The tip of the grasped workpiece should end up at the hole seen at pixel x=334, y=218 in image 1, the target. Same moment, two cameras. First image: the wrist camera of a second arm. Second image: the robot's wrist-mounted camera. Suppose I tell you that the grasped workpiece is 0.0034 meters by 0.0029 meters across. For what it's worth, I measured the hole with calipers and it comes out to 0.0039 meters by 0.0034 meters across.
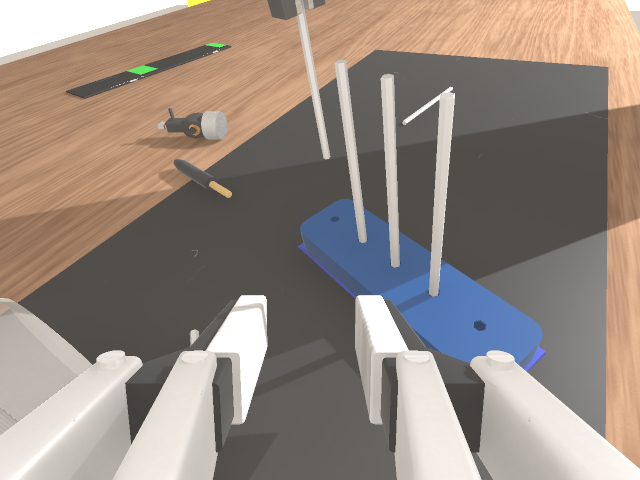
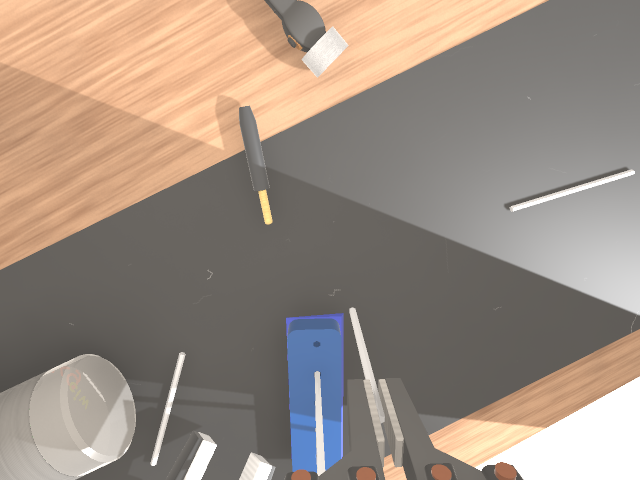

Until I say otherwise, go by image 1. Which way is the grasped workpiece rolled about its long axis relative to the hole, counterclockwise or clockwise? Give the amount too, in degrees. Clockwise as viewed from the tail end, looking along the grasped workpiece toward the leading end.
Can't tell exactly from this view: probably between 7° clockwise and 33° counterclockwise. I'd look again from closer, or from another side.
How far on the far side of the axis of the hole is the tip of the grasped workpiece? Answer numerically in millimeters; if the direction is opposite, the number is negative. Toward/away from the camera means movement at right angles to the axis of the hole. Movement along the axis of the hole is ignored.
31.1
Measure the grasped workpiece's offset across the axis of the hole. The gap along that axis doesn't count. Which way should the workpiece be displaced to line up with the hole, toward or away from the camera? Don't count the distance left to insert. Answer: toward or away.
toward
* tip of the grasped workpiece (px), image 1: (327, 157)
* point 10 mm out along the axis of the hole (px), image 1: (331, 201)
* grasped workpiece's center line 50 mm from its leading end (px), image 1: (307, 49)
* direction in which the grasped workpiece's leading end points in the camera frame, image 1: [0.17, 0.69, 0.70]
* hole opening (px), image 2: (316, 344)
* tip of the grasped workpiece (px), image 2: (352, 310)
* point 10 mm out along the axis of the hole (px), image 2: (317, 354)
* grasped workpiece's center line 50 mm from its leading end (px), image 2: (367, 369)
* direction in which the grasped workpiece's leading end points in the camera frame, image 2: [-0.02, -0.27, 0.96]
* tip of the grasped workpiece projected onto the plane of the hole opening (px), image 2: (349, 300)
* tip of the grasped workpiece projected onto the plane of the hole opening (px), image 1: (330, 177)
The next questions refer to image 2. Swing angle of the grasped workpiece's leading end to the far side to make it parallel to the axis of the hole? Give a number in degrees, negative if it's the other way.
0
